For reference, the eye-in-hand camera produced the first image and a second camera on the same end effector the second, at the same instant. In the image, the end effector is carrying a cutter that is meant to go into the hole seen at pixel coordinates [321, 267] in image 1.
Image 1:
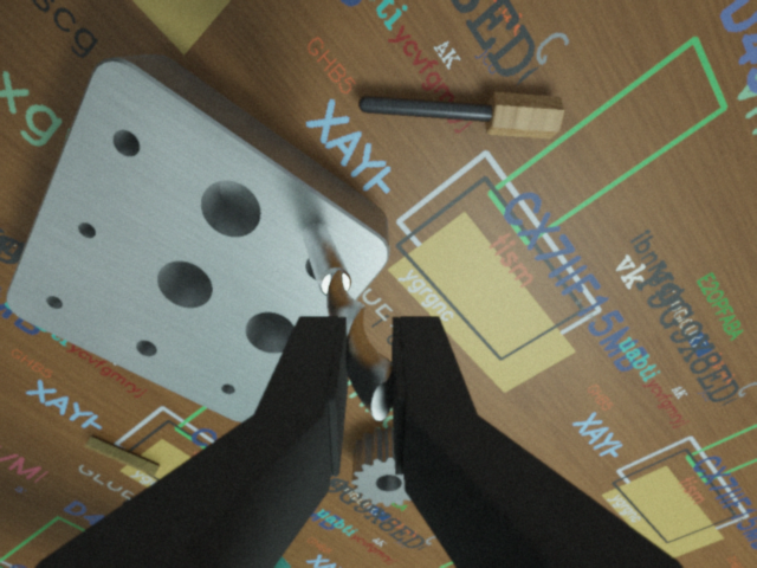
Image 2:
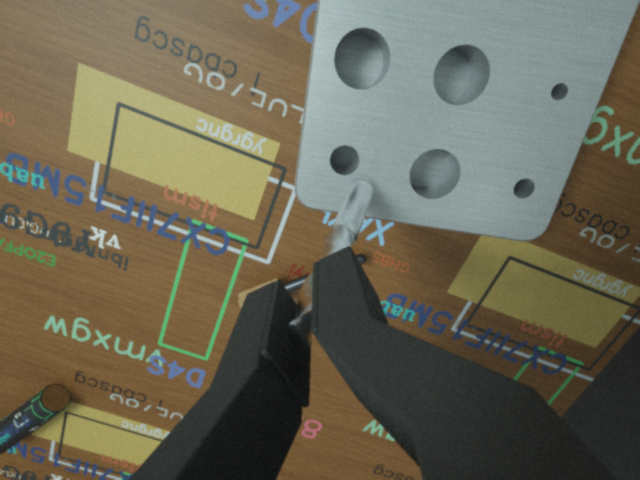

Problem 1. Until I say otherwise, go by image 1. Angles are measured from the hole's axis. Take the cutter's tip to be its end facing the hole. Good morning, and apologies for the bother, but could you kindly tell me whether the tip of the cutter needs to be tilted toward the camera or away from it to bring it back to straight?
Toward
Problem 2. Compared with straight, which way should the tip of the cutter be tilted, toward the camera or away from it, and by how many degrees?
Toward the camera, 6°
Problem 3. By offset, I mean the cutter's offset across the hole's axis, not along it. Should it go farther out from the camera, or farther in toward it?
Farther out from the camera, 12.9 mm.
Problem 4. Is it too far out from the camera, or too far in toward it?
Too far in toward the camera, 12.9 mm.
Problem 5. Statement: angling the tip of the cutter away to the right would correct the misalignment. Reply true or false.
true
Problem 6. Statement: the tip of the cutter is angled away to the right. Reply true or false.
false
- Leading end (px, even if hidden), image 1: (315, 234)
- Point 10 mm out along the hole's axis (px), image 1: (318, 280)
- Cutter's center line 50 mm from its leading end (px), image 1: (344, 306)
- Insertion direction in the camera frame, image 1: [0.00, -0.49, 0.87]
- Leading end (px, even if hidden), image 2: (362, 190)
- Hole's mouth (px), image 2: (344, 160)
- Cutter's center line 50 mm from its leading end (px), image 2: (334, 255)
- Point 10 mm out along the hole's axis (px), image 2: (345, 165)
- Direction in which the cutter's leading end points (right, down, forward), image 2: [0.26, -0.49, 0.83]
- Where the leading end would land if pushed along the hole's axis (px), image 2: (361, 189)
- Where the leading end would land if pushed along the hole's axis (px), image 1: (316, 232)
